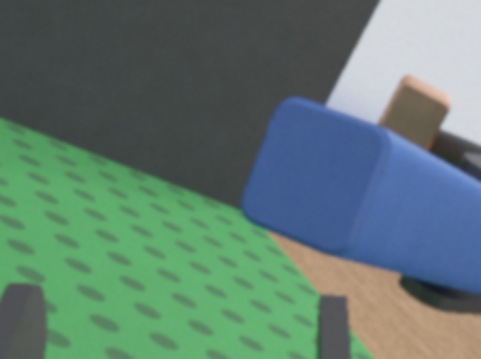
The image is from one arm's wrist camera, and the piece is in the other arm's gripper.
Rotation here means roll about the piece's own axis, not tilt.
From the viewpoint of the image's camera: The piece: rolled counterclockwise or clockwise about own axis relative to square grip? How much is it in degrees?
10° counterclockwise
